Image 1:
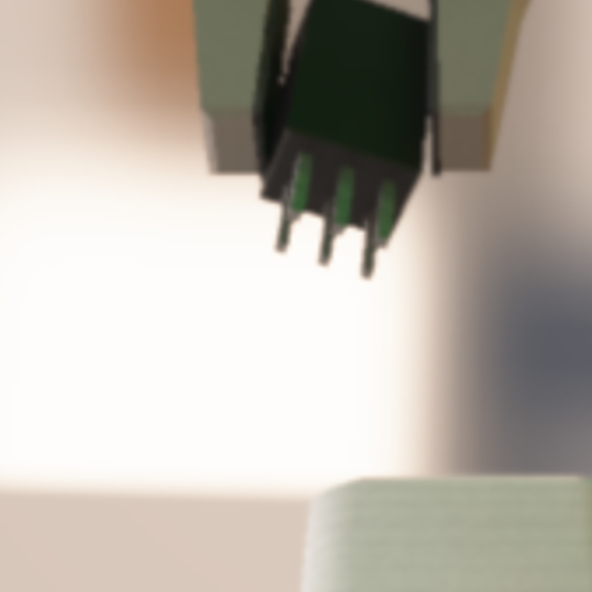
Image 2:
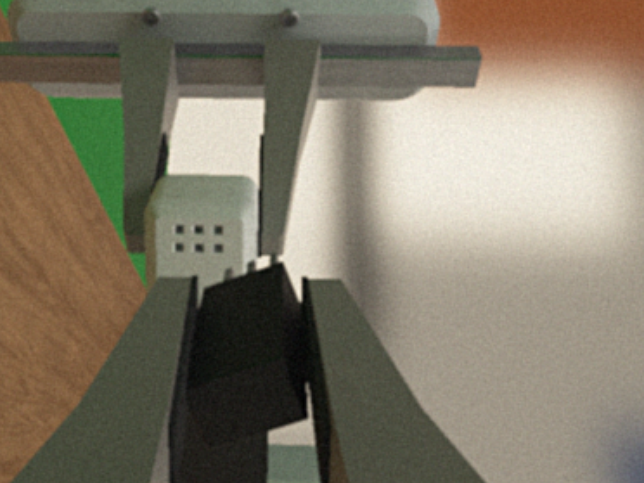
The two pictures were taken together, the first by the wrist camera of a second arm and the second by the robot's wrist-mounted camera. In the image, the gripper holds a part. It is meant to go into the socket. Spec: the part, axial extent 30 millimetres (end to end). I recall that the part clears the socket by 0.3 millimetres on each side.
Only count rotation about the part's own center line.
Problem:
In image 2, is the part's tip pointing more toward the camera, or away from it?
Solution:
Away
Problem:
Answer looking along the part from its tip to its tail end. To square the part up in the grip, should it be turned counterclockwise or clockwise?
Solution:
Counterclockwise
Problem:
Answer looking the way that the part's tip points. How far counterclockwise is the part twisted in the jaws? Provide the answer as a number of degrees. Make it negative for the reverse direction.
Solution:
21.7
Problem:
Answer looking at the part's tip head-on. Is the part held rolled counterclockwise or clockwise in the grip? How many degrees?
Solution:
Clockwise, 21.7°
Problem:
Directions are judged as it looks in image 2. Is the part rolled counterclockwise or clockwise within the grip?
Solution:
Counterclockwise
